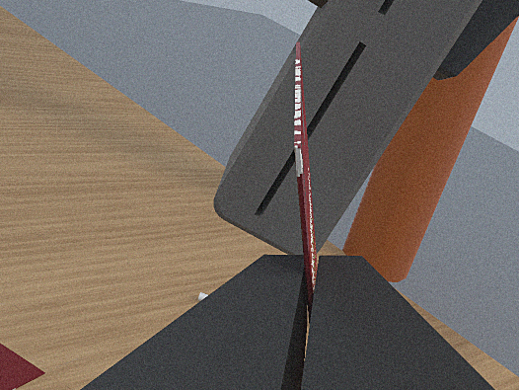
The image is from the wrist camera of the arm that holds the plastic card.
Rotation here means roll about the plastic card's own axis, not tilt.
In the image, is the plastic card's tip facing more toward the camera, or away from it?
away

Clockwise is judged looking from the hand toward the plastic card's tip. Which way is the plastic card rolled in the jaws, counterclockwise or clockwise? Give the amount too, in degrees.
counterclockwise, 4.0°

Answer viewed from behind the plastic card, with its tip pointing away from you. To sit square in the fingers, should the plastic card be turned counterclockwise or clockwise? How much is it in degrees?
clockwise, 4.0°

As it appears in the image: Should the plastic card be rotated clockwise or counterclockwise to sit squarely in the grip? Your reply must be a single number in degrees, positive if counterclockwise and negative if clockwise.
-4.0
